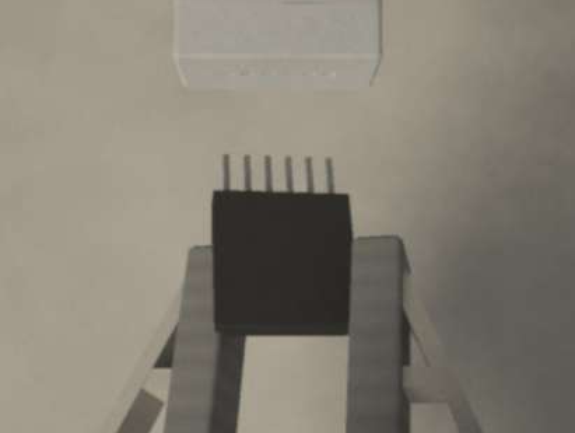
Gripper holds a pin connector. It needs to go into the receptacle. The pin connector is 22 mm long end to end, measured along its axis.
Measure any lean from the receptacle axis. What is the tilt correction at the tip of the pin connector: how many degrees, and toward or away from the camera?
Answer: 18° toward the camera

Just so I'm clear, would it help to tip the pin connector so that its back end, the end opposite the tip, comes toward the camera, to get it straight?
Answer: No

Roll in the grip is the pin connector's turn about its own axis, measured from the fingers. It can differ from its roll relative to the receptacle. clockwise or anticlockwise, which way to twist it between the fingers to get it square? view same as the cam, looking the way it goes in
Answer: anticlockwise

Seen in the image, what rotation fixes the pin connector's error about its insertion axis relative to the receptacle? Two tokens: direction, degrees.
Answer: anticlockwise 9

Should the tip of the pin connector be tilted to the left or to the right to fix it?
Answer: The tip should be tilted to the right.

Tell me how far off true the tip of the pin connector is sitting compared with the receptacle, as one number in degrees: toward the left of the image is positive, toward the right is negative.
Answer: 3°

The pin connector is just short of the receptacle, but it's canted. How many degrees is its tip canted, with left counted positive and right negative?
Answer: +3°
